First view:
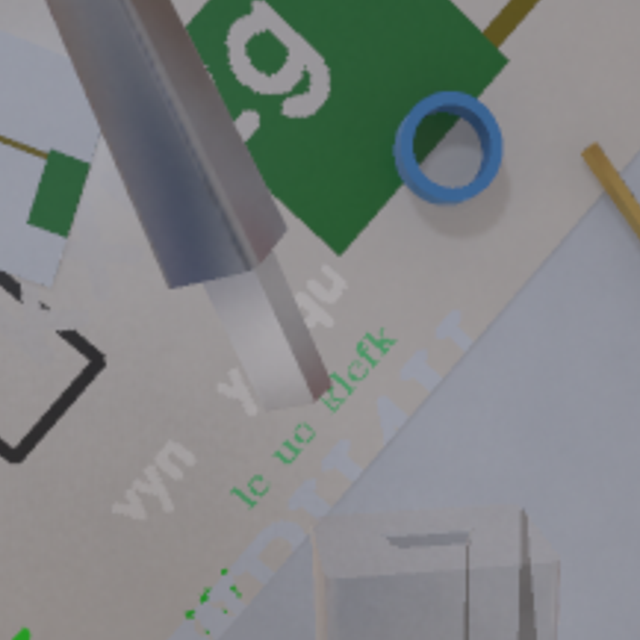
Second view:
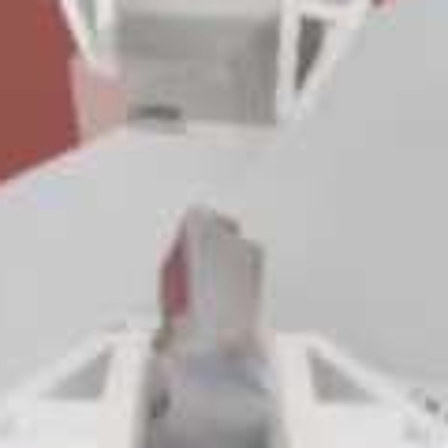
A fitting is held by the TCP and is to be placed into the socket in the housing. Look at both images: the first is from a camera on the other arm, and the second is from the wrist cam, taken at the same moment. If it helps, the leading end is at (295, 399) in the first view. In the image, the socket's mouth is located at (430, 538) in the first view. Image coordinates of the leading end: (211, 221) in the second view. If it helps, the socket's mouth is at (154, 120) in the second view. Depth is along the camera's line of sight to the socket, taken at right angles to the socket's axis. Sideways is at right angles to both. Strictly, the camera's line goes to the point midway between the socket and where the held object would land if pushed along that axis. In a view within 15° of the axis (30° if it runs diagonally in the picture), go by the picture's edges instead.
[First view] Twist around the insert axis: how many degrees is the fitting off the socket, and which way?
28.5°, clockwise

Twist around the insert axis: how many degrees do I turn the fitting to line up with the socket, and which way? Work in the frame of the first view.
28.5°, counterclockwise

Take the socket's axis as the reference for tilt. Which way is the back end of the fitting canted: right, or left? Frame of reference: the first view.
It's canted left.

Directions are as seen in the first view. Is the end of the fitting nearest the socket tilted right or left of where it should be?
right

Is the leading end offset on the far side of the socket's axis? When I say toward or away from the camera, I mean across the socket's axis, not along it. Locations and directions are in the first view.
Yes

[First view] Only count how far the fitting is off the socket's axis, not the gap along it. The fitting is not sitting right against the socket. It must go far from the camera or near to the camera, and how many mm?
Near to the camera, by 4.9 mm.

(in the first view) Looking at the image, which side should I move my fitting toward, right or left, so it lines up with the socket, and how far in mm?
Right, 12.9 mm

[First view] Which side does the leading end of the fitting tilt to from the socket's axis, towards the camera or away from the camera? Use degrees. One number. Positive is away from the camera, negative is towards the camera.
+13.6

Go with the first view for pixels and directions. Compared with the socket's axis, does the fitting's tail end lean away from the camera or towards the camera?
Towards
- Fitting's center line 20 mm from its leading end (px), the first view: (206, 210)
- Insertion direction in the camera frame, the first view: [0.01, 0.93, 0.36]
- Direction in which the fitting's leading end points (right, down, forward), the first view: [0.33, 0.77, 0.55]
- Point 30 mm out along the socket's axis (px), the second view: (51, 233)
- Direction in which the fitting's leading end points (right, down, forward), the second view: [0.01, -0.28, 0.96]
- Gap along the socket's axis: 13.0 mm
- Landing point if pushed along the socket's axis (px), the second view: (247, 173)
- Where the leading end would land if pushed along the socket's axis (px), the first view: (301, 524)
